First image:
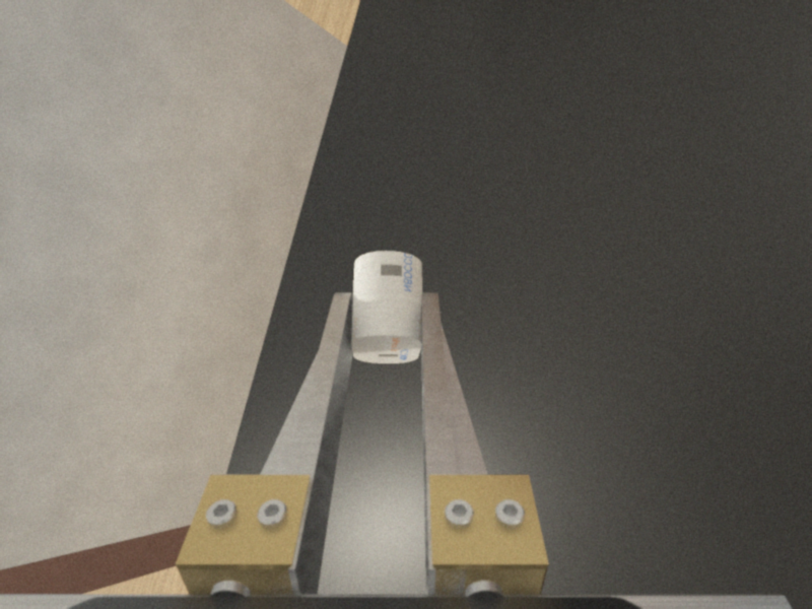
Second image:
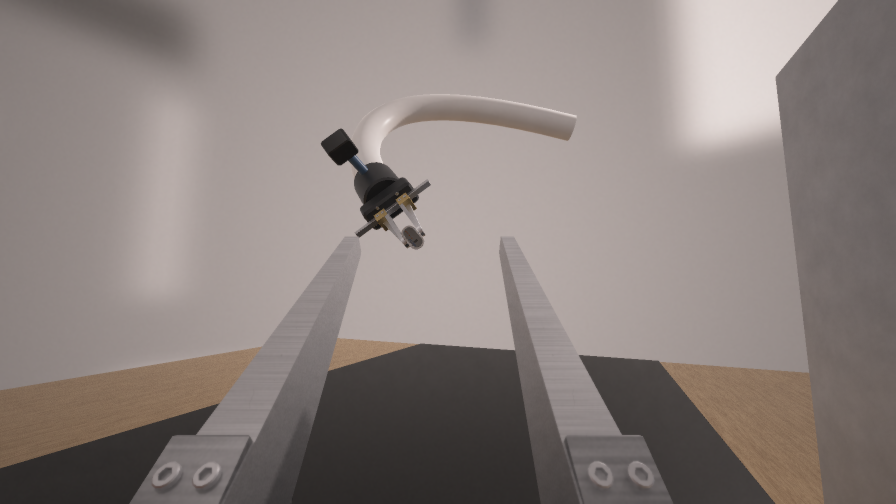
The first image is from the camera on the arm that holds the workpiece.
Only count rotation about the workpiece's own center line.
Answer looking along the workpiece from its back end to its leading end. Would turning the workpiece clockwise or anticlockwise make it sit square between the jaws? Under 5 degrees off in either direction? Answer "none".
none

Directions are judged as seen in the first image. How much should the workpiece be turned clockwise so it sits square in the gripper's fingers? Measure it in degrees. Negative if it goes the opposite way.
-4

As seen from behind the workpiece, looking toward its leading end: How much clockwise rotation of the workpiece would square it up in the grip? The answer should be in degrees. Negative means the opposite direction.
-4
